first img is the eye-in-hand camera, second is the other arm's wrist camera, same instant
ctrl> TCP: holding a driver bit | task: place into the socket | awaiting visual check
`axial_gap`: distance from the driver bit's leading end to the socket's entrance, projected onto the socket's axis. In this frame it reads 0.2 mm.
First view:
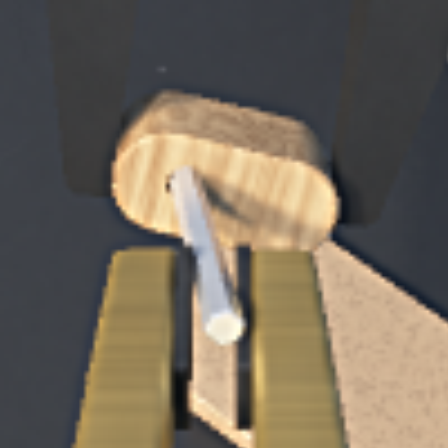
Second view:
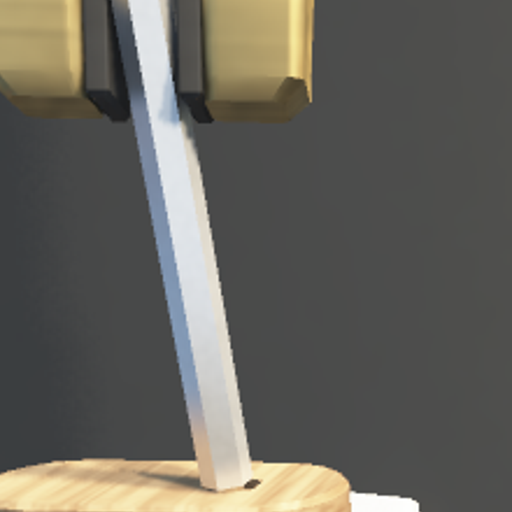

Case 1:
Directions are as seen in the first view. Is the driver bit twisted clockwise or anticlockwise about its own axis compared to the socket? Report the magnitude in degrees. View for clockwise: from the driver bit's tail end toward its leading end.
Can't tell exactly from this view: somewhere between 17 degrees clockwise and 20 degrees anticlockwise. I'd look again from closer, or from another side.
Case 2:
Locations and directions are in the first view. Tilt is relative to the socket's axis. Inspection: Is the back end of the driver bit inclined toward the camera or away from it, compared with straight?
The back end is inclined 4° toward the camera.
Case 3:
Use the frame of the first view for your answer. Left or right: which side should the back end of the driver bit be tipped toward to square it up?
Left
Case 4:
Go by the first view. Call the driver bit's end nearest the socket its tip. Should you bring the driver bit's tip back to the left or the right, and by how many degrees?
The right, 4°
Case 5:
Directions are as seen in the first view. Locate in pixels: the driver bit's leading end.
(184, 179)
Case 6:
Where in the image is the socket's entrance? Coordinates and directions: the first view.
(182, 184)
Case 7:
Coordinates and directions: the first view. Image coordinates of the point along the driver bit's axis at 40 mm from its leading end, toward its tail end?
(221, 315)
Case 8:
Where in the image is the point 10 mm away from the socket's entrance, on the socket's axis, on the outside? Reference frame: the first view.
(183, 218)
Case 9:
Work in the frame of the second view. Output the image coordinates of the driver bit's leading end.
(228, 484)
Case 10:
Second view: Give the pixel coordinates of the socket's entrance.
(233, 484)
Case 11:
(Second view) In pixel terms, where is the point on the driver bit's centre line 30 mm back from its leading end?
(152, 64)
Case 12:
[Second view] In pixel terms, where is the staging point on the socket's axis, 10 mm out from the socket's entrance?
(221, 352)
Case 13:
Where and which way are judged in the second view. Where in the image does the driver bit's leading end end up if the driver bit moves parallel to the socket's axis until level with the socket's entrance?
(228, 487)
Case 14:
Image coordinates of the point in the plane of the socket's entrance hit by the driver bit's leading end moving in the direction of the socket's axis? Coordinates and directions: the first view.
(184, 178)
